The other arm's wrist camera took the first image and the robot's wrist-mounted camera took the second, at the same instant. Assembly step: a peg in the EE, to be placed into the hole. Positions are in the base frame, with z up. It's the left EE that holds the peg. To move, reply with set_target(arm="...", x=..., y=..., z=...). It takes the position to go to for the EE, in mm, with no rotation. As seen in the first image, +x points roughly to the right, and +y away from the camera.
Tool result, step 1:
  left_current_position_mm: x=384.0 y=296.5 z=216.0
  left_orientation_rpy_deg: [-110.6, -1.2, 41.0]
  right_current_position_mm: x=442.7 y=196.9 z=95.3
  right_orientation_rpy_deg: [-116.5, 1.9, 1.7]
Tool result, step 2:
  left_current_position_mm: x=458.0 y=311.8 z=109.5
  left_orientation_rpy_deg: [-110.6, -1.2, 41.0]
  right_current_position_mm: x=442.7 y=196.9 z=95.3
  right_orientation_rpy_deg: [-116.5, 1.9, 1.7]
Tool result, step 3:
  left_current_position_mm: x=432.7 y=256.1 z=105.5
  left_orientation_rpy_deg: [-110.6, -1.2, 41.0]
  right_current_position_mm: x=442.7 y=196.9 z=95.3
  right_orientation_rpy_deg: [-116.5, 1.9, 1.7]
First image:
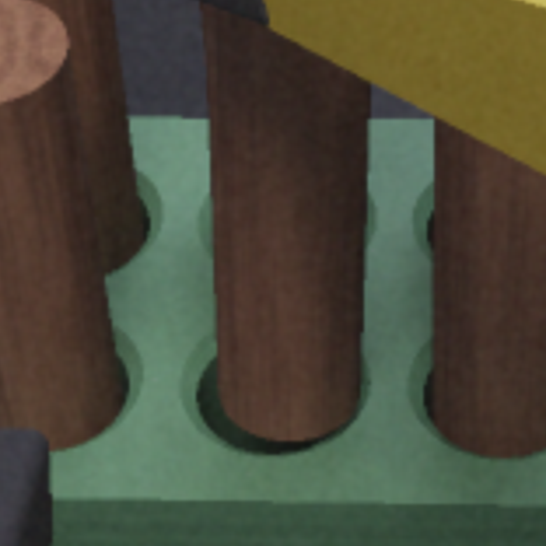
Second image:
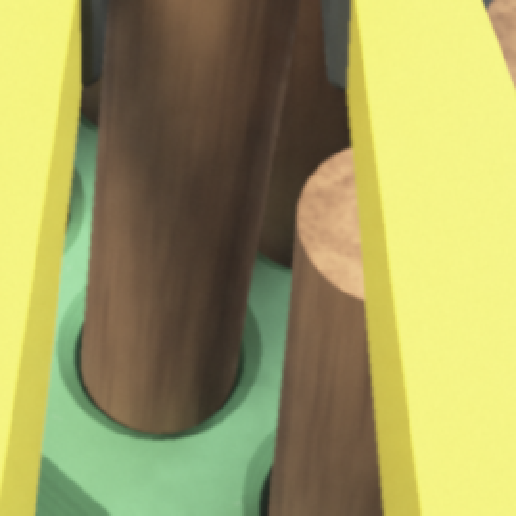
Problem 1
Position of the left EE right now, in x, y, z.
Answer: x=432.7 y=256.1 z=105.5

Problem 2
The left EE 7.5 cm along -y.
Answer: set_target(arm="left", x=432.7, y=181.1, z=105.5)

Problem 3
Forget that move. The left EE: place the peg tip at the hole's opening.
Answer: set_target(arm="left", x=431.1, y=258.0, z=104.0)
